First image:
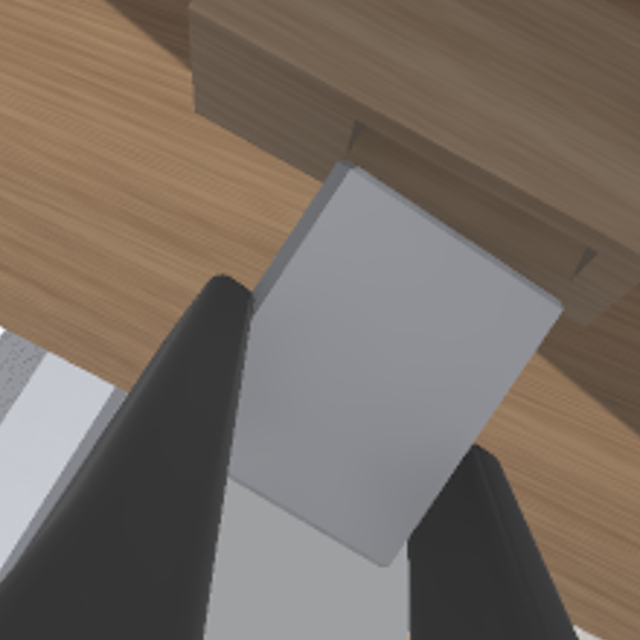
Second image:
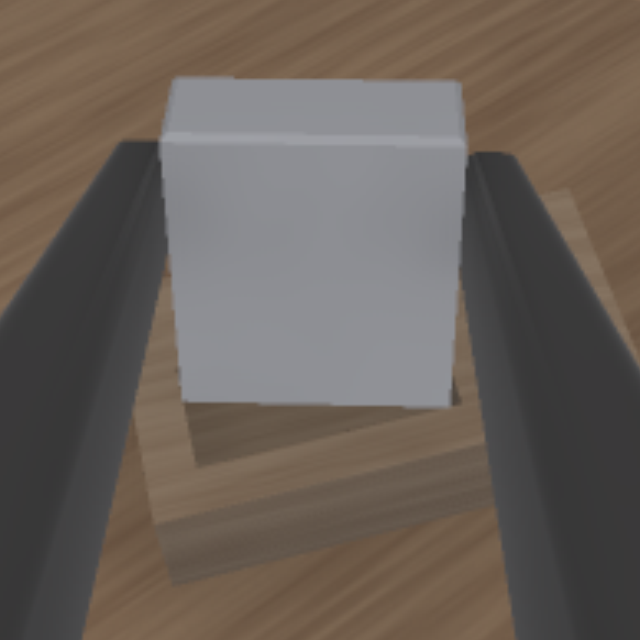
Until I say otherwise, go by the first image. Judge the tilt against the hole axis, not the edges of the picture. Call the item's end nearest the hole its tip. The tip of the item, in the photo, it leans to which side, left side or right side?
right

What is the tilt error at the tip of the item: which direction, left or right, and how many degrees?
Right, 4°

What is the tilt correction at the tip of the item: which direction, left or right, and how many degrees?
Left, 4°

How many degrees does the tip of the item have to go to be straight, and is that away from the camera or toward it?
20°, away from the camera

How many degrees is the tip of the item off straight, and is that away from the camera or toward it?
20°, toward the camera
